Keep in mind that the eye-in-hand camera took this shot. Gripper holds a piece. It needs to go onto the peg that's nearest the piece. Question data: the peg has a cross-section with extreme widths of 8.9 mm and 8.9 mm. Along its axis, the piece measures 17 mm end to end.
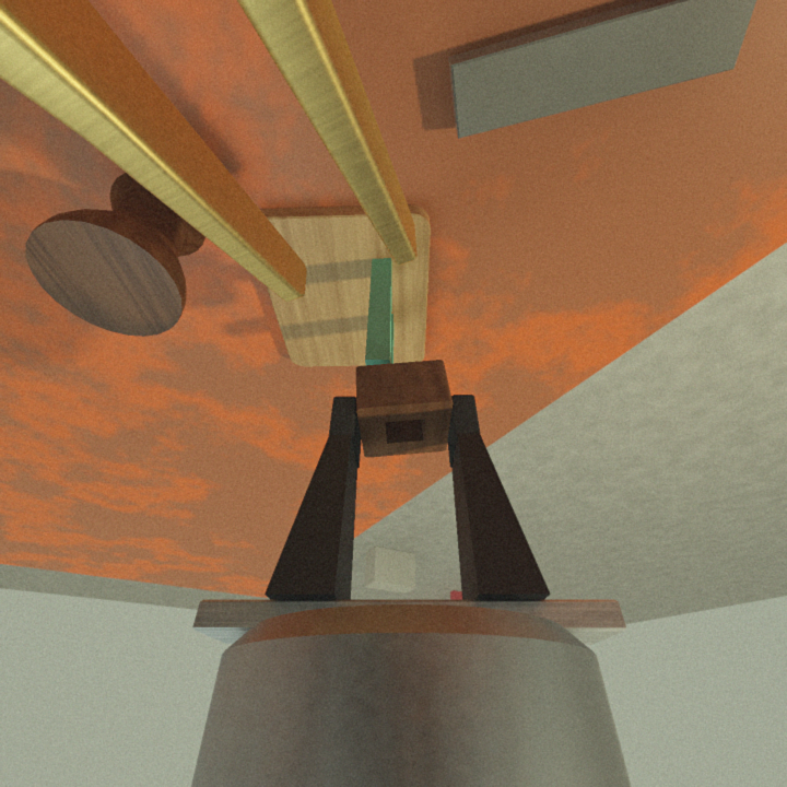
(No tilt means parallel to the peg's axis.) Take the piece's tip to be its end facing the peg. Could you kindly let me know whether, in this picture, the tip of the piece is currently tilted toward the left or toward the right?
The tip is tilted toward the left.

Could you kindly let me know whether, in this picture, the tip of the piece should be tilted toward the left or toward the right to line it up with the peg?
The tip should be tilted toward the right.

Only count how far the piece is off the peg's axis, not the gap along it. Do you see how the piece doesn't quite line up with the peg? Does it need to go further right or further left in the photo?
It needs to go further left.
